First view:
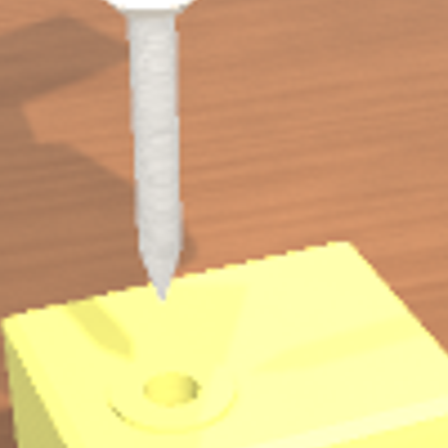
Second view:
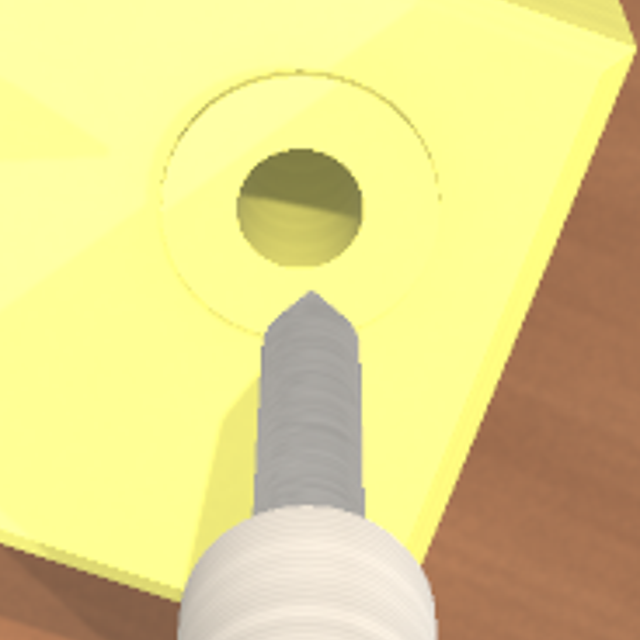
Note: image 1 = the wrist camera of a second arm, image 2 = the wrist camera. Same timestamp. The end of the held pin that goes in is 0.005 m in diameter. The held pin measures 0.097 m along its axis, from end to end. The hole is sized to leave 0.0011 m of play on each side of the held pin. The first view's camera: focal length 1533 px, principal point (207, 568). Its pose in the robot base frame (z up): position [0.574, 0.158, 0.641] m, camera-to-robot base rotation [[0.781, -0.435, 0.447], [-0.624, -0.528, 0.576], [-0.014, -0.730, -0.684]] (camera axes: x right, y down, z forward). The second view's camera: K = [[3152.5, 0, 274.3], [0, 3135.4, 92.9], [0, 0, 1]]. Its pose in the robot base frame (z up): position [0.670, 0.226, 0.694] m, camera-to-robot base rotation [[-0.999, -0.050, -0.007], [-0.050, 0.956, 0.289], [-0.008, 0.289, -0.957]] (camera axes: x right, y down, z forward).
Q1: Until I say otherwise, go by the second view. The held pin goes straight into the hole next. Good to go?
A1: Yes. It's lined up and straight, so guide it straight in.
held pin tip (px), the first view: (162, 301)
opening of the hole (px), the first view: (171, 389)
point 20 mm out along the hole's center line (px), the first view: (166, 251)
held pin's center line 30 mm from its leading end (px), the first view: (153, 62)
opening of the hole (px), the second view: (300, 209)
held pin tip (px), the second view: (311, 297)
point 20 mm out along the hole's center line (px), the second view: (300, 336)
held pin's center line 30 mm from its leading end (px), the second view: (308, 540)
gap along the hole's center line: 13 mm
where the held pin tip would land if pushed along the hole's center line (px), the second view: (310, 216)
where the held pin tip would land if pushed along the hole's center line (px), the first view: (165, 389)

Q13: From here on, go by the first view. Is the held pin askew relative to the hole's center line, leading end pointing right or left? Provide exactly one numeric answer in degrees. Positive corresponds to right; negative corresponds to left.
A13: 0

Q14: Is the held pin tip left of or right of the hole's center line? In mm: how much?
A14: left, 1 mm

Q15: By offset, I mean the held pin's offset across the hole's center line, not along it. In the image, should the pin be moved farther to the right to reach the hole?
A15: Yes
